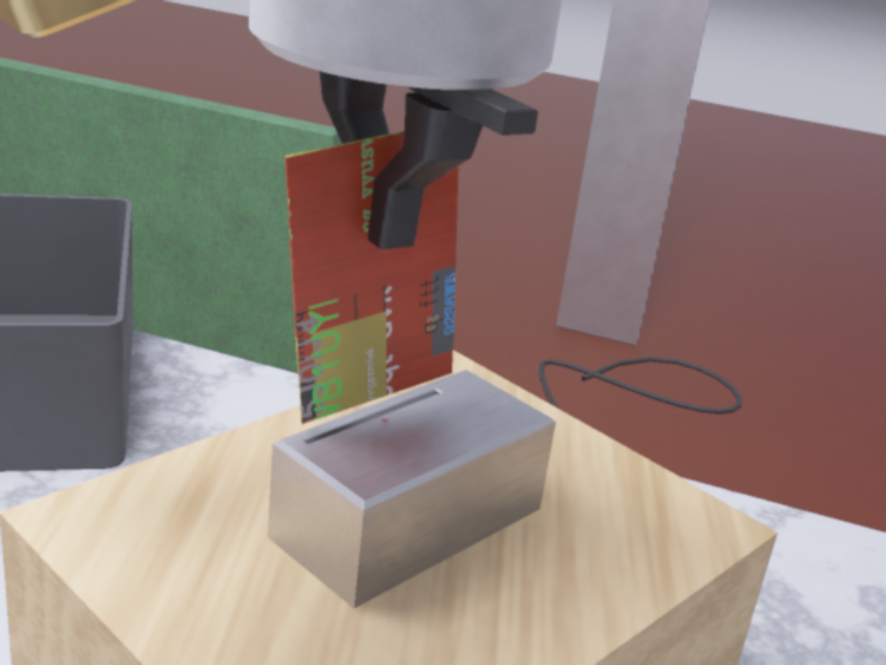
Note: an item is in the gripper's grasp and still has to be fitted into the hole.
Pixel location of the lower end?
(379, 397)

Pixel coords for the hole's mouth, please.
(375, 414)

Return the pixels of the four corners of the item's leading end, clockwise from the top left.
(304, 422), (447, 373), (449, 375), (306, 423)

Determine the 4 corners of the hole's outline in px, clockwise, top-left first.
(302, 439), (435, 388), (440, 392), (308, 443)

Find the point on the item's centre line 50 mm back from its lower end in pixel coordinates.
(377, 255)

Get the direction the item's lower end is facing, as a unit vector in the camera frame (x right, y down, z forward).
[-0.02, 0.85, 0.52]

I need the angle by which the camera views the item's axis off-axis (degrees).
55 degrees

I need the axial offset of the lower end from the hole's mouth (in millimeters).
6.0 mm

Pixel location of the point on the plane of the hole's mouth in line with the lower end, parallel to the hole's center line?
(377, 414)

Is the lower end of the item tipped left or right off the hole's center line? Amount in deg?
right, 5 degrees

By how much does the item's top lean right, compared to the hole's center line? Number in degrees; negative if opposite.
-5

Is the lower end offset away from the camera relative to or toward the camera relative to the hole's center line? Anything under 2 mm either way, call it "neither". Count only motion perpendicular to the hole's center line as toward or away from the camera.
neither

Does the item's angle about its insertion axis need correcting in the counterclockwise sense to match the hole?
Yes.

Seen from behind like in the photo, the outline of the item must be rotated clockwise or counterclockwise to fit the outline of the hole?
counterclockwise

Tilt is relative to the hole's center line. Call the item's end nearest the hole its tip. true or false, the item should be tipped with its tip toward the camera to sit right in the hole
true

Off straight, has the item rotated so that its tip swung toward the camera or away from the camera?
Away from the camera

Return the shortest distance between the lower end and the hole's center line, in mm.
0.8 mm
